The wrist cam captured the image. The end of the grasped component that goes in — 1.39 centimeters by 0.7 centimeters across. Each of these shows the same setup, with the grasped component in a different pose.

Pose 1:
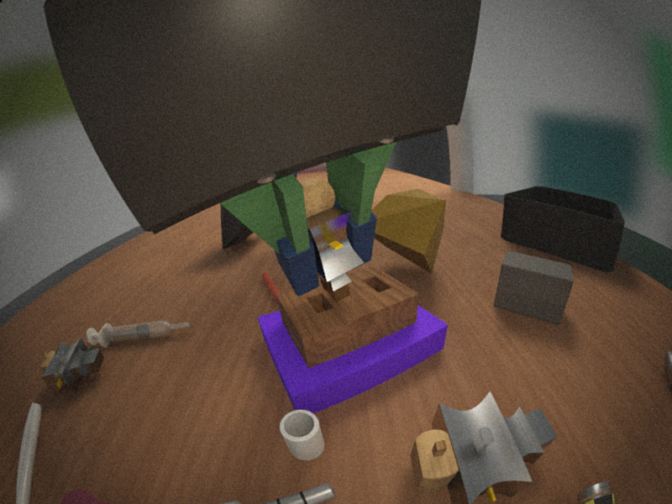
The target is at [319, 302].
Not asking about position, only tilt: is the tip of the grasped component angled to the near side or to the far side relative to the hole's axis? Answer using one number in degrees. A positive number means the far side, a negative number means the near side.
4.6

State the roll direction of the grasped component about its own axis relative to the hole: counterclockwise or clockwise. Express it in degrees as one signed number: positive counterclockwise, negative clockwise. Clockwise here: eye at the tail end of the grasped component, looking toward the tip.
-0.7

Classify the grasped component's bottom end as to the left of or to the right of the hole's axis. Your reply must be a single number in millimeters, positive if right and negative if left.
8.0

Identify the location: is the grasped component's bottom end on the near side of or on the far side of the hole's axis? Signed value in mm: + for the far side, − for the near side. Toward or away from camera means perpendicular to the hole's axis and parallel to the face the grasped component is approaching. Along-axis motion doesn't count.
0.5

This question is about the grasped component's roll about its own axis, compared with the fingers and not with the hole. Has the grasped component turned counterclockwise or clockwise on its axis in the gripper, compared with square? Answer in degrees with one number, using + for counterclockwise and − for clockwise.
0.0

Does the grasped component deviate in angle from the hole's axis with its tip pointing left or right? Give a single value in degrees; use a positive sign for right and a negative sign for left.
11.0

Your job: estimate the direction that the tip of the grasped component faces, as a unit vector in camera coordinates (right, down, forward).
[0.26, 0.86, 0.44]

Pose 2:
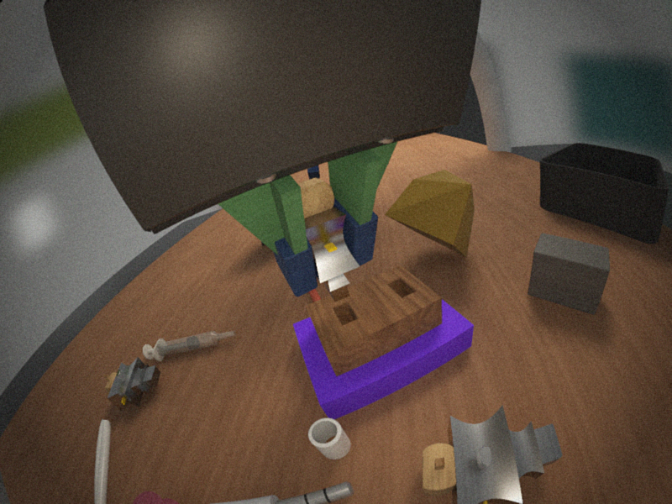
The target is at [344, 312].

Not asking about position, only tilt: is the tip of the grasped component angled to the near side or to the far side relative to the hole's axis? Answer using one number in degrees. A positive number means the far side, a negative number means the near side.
0.0

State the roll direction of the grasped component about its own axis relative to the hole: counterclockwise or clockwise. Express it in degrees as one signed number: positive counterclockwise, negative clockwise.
0.0

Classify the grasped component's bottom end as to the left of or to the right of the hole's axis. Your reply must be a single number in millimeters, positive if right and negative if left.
-0.1

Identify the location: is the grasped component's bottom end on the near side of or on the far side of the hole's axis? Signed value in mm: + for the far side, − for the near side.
0.2

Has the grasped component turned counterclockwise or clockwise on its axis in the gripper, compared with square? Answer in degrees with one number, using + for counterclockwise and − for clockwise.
-7.8

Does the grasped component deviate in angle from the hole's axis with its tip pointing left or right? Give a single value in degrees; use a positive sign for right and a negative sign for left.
0.1

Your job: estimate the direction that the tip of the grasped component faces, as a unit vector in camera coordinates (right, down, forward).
[0.26, 0.86, 0.44]

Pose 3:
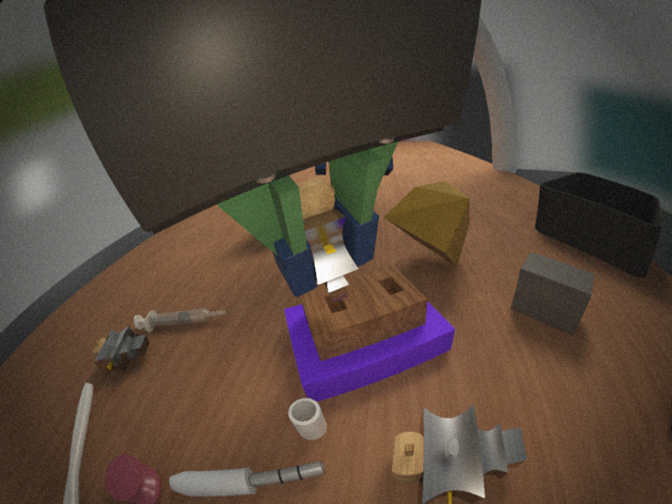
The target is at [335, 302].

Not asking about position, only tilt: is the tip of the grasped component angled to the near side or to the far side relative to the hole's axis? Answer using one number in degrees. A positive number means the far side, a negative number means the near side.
0.4

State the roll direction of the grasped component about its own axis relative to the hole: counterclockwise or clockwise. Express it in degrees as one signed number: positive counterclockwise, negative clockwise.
-0.2

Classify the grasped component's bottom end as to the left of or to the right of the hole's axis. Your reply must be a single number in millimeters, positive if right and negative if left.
1.5

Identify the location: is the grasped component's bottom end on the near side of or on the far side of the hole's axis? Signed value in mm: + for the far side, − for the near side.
-8.6

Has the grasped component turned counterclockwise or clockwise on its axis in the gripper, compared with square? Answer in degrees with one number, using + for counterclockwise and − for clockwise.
-10.2

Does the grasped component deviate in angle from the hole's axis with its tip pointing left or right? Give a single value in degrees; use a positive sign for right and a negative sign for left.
6.0

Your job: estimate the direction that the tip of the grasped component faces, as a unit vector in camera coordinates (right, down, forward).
[0.24, 0.86, 0.46]

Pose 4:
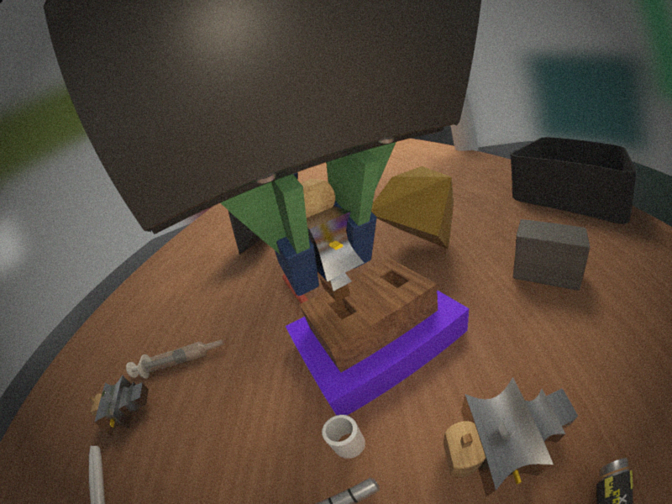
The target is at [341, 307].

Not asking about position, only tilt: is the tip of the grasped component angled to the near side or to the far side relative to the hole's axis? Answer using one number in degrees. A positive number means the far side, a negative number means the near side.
0.0

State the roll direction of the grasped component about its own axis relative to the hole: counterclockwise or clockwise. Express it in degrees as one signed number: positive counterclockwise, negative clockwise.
0.0

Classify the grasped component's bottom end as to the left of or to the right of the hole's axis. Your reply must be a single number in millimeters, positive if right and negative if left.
0.0

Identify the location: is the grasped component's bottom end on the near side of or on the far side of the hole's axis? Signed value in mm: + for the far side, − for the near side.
0.0

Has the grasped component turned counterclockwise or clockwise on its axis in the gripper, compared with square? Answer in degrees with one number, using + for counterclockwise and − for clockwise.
0.0

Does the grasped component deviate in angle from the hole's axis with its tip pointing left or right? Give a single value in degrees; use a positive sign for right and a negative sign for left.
0.0

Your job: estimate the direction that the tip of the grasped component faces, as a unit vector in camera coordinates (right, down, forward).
[0.26, 0.86, 0.44]

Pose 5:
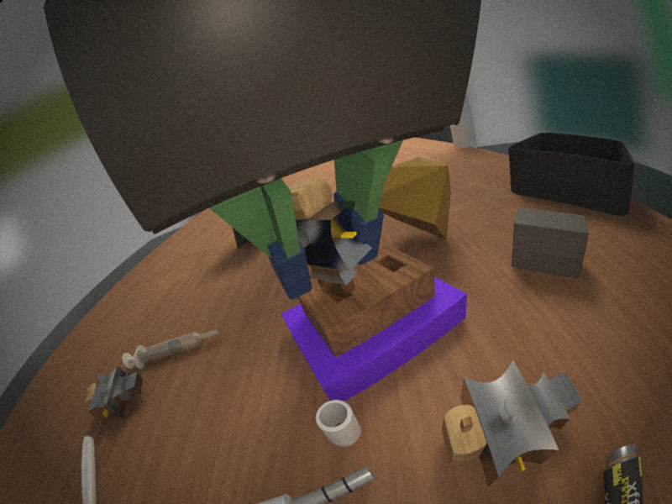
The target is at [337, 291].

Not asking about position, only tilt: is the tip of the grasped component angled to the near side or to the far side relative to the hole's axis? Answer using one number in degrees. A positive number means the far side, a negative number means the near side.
0.0

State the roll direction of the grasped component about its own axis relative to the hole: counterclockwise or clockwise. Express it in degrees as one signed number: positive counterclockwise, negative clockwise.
24.5

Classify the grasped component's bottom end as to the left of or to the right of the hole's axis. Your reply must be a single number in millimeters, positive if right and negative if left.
0.9

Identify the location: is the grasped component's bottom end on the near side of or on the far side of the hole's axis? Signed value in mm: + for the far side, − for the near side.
-2.8

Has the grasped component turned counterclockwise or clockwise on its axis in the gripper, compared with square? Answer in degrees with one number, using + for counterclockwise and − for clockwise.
24.5

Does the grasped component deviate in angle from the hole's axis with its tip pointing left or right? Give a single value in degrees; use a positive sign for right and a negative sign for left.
3.7

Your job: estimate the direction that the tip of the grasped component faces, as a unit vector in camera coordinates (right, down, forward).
[0.32, 0.84, 0.45]

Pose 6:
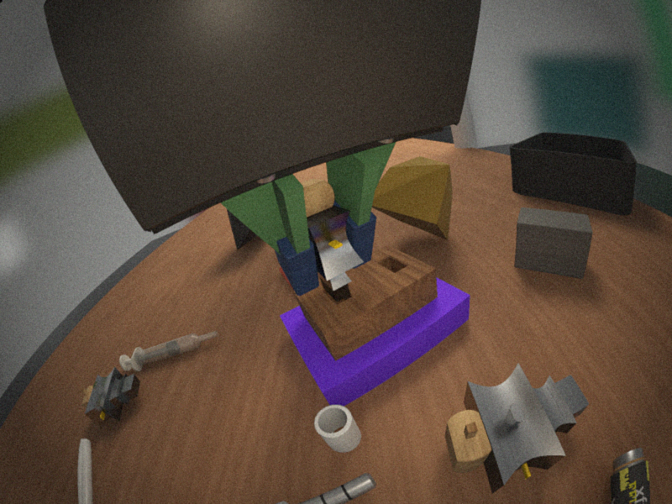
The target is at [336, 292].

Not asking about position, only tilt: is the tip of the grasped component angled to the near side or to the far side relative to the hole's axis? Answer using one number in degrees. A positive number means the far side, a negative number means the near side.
-0.5

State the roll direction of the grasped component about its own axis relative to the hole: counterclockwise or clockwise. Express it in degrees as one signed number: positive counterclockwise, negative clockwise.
0.0

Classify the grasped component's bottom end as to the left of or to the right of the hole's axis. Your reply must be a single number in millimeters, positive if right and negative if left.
0.1

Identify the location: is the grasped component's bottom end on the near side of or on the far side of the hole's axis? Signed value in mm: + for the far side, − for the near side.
-0.1

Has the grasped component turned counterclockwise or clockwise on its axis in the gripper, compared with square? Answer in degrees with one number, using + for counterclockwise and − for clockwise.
0.0

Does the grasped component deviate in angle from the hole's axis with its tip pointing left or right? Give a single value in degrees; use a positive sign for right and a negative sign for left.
0.1

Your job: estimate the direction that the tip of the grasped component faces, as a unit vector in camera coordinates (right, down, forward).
[0.26, 0.86, 0.43]

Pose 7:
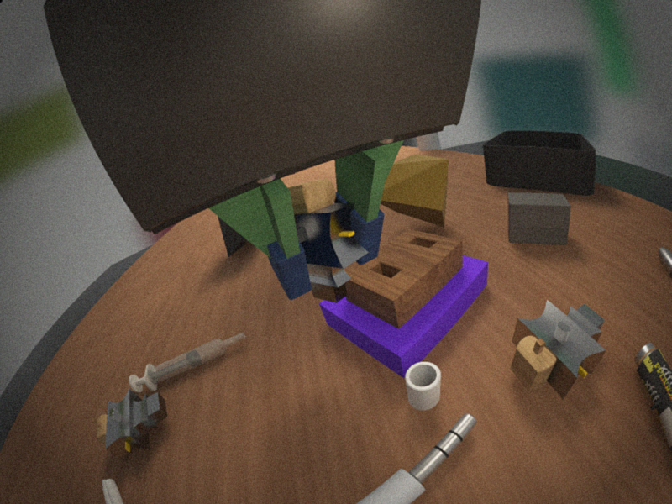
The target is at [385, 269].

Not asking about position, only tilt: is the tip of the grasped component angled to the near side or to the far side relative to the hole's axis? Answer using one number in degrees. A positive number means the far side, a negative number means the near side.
-7.9

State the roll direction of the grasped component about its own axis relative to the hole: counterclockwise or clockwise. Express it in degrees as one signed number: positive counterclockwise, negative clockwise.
13.4

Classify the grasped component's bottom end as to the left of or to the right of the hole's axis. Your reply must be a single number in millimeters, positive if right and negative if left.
-27.3

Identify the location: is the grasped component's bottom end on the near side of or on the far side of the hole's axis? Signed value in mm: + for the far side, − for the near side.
-14.4

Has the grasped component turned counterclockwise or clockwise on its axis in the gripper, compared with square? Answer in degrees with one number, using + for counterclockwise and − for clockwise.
24.3

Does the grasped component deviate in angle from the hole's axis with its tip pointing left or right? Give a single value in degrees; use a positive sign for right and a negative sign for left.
-3.6

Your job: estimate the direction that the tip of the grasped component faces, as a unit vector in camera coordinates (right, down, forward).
[0.20, 0.93, 0.32]

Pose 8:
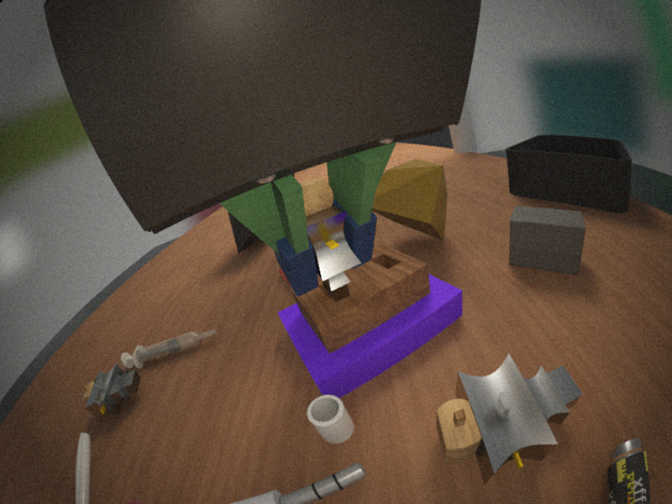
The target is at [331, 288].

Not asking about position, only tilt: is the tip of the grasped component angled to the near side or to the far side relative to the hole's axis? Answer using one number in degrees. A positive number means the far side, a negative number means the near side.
0.2

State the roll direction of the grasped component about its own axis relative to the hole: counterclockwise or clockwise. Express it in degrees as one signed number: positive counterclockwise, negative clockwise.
-4.0

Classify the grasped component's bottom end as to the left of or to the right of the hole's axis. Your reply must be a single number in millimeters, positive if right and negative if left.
1.8

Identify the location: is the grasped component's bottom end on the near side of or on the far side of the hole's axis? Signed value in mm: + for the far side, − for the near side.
-5.1

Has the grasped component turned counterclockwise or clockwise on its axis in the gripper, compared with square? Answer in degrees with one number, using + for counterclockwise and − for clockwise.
-4.0

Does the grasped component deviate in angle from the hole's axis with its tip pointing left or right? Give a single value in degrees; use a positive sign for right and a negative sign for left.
0.1

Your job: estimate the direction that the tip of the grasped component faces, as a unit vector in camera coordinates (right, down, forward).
[0.27, 0.87, 0.42]
